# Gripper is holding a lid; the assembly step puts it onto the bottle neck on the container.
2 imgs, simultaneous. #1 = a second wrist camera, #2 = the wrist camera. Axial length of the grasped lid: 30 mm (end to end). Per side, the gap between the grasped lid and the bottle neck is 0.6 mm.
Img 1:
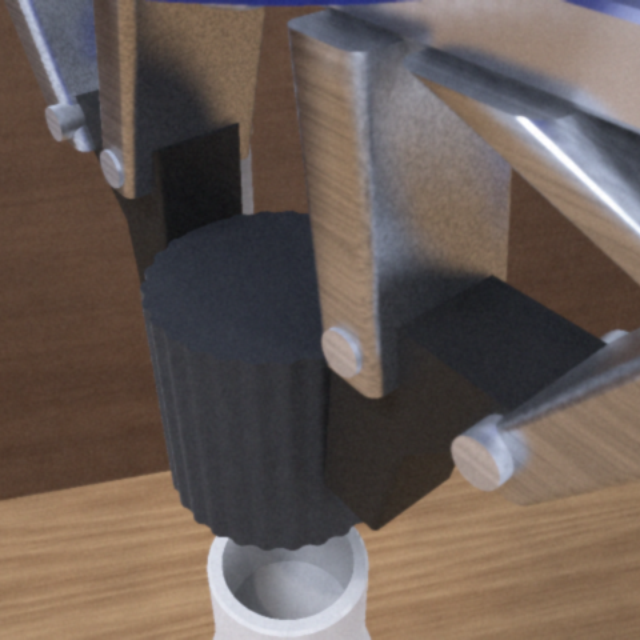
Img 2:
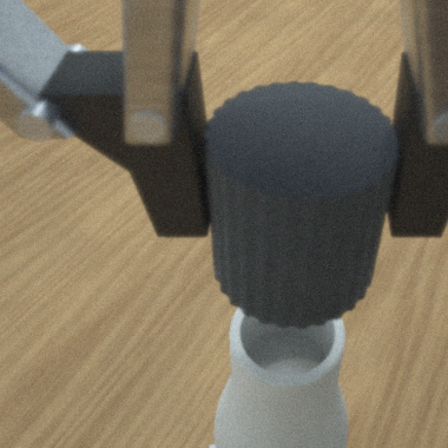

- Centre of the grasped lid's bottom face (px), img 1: (281, 457)
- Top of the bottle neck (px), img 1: (287, 559)
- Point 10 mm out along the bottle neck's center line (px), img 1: (286, 518)
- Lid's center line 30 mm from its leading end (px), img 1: (274, 277)
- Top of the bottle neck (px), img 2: (287, 330)
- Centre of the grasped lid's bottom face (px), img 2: (293, 259)
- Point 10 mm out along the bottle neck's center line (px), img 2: (289, 302)
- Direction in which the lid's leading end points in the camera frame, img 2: [-0.05, 0.77, 0.64]
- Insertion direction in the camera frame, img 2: [-0.05, 0.77, 0.64]
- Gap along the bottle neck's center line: 23.2 mm
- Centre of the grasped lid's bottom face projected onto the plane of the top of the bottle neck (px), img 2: (289, 330)
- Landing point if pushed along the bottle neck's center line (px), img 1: (286, 558)
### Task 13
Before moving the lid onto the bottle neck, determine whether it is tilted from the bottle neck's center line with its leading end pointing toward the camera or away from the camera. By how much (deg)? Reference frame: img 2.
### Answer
0 deg
